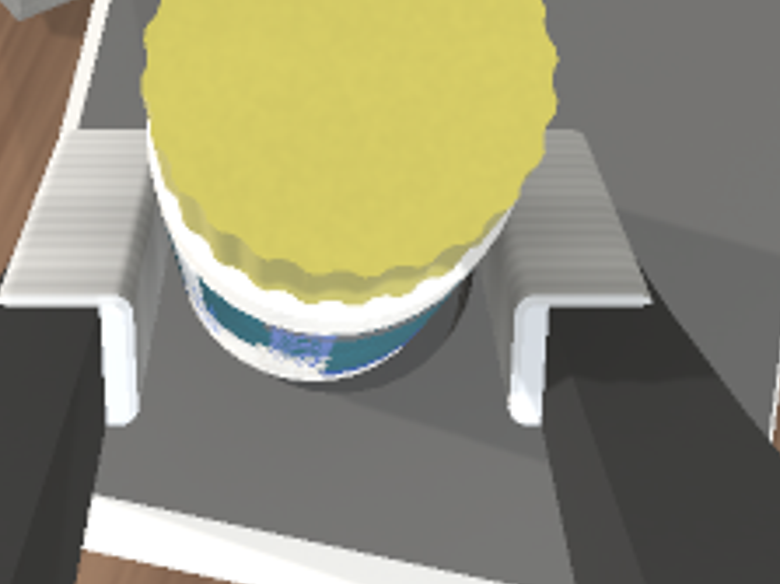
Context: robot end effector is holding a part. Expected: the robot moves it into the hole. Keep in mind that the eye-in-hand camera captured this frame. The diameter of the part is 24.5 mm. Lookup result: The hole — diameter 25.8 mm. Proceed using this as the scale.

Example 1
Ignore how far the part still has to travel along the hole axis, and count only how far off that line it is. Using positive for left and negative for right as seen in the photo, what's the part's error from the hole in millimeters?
+2.4 mm
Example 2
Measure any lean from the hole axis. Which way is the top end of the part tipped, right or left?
It's tipped right.
